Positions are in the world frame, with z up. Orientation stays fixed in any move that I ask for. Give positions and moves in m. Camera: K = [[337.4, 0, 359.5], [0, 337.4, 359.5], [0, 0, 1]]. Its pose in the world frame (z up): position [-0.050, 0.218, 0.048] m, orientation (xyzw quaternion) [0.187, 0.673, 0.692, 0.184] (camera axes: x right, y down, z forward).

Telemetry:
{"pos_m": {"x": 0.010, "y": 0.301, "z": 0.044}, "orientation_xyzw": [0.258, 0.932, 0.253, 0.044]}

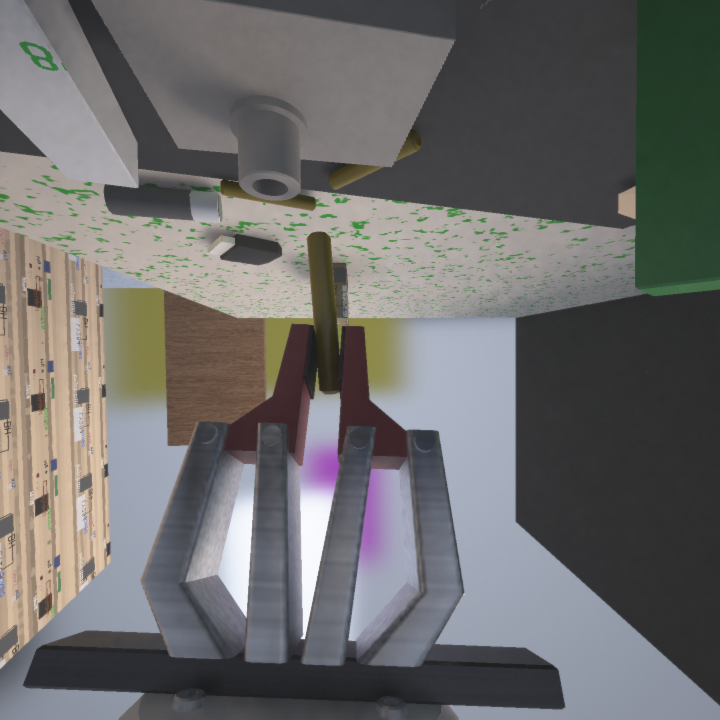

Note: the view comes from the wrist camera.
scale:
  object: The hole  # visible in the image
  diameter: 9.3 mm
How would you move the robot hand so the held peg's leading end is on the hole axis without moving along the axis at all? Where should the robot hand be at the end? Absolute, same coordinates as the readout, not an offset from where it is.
{"x": 0.016, "y": 0.288, "z": 0.044}
